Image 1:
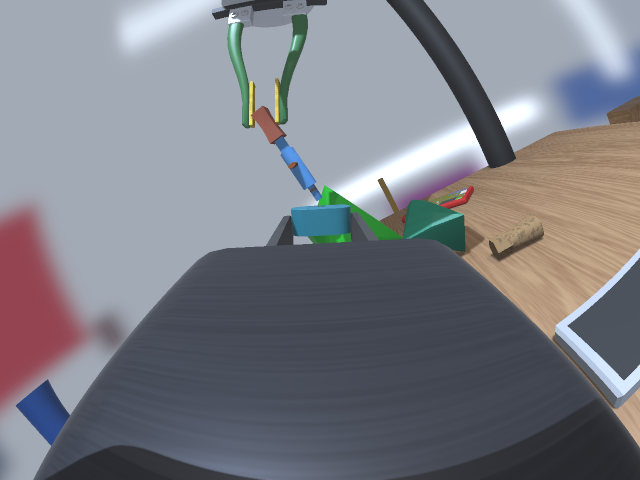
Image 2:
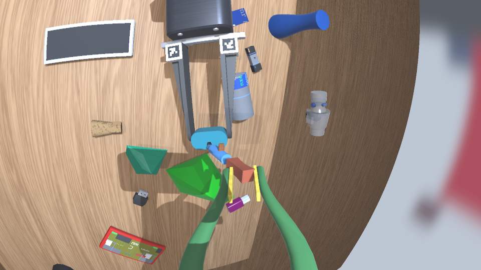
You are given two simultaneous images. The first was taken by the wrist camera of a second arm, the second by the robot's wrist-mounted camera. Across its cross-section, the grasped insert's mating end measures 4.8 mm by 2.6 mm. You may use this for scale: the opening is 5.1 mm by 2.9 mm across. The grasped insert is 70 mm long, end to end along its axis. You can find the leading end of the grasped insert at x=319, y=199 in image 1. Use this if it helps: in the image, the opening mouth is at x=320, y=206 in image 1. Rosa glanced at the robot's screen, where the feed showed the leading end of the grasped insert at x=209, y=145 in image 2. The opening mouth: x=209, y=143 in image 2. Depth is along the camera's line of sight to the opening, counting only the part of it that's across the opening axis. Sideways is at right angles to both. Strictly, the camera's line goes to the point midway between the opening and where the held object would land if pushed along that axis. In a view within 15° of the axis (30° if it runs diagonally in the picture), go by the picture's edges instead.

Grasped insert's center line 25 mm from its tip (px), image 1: x=297, y=166
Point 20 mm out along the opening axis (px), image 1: x=318, y=174
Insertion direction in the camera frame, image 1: [0.05, 0.97, 0.25]
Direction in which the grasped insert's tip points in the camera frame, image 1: [0.55, 0.81, 0.20]
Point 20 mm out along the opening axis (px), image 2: x=205, y=151
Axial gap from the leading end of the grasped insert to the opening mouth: 4.2 mm
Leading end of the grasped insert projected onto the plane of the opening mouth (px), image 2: x=209, y=144
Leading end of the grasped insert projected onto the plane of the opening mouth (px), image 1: x=319, y=206

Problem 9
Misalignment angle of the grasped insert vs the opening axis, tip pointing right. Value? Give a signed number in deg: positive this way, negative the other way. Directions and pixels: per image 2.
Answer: -27

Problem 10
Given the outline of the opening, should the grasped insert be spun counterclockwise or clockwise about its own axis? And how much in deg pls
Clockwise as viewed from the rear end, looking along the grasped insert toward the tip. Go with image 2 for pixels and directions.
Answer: Unclear from this view: probably between 17 degrees clockwise and 36 degrees counterclockwise. A closer look or another angle would help.

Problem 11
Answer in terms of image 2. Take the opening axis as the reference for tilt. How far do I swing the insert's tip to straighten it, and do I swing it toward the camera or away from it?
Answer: 14°, toward the camera

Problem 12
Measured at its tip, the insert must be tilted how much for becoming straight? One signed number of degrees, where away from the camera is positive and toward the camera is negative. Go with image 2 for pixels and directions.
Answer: -14°
